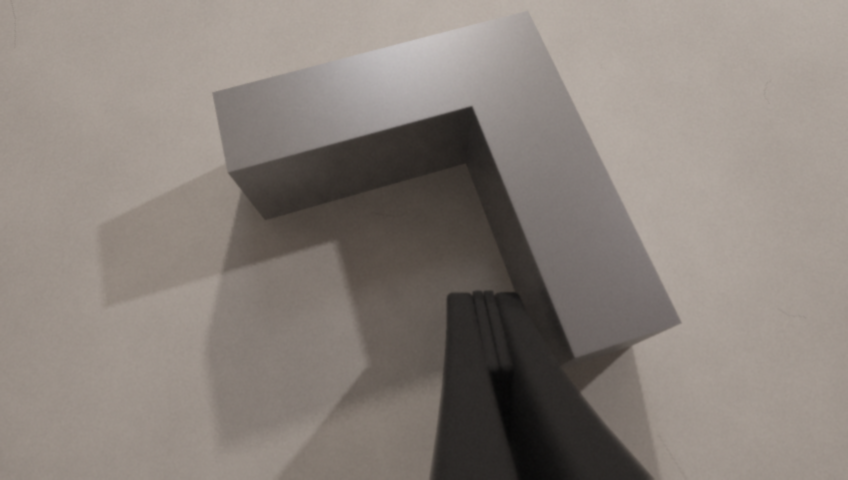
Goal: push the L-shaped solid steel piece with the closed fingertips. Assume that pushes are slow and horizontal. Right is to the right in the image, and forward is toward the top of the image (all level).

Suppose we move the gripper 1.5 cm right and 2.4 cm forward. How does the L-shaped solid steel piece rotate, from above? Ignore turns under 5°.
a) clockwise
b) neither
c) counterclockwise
c
